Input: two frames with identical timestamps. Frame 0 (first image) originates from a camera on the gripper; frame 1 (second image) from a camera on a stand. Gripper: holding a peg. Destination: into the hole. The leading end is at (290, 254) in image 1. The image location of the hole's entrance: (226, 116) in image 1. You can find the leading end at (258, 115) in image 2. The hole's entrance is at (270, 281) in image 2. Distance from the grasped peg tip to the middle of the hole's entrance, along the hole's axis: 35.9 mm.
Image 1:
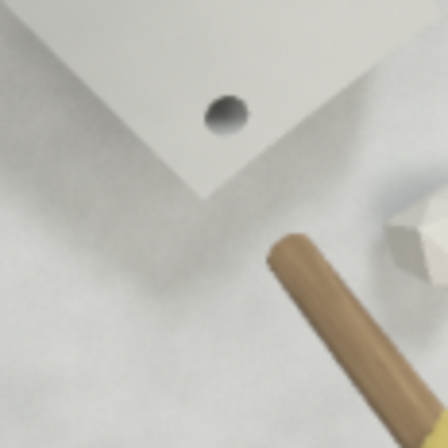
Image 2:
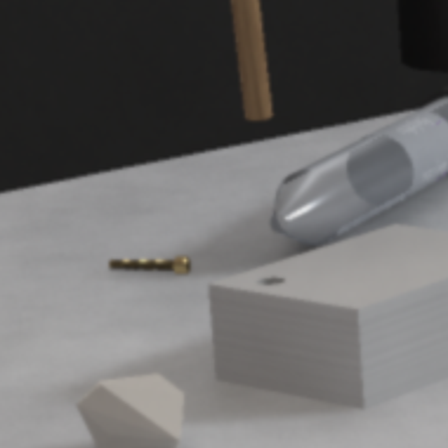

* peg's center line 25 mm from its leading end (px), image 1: (404, 404)
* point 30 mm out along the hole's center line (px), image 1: (278, 226)
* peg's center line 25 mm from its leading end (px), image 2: (245, 2)
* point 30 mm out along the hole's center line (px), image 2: (260, 143)
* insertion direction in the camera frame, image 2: [0.06, 0.96, 0.29]
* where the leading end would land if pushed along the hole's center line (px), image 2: (271, 280)
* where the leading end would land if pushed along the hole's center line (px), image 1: (225, 115)
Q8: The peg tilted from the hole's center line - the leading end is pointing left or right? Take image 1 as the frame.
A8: left
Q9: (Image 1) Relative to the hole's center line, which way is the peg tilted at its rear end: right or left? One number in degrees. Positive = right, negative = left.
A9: 8
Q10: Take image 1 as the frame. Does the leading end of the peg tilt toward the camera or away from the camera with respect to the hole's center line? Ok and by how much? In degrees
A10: toward, 7°
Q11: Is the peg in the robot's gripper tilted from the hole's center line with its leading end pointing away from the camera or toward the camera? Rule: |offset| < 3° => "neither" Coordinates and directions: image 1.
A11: toward
